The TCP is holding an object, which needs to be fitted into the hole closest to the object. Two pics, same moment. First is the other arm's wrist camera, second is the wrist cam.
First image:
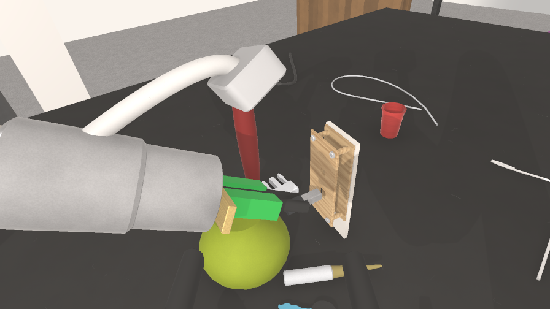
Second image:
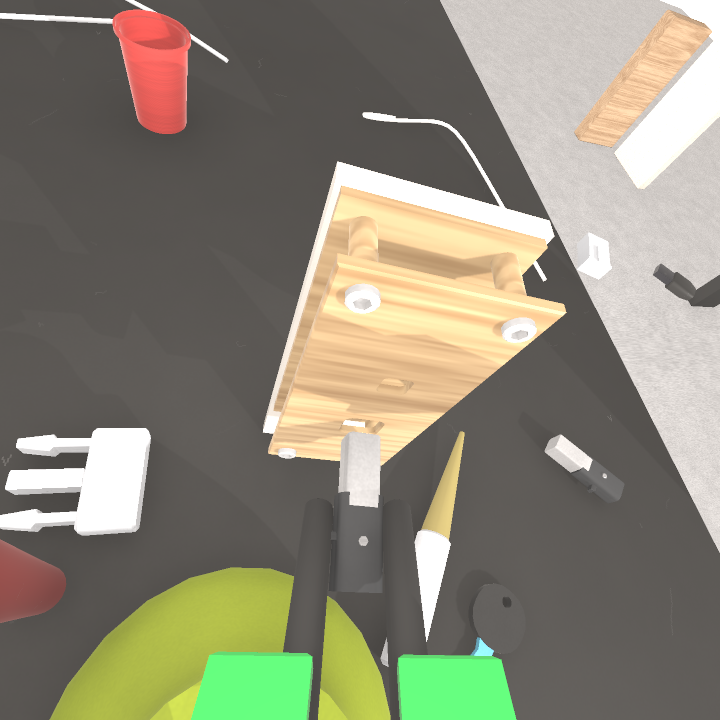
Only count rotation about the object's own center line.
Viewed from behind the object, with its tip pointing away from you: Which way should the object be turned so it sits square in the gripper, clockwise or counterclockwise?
counterclockwise
